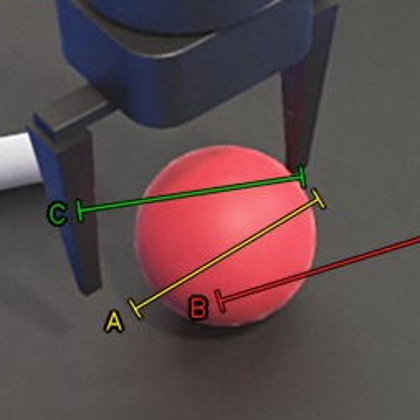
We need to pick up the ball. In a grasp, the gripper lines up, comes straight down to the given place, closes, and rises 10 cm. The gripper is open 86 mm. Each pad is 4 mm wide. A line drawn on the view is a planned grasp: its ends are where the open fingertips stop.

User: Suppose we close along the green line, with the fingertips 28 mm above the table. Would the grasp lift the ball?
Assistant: No
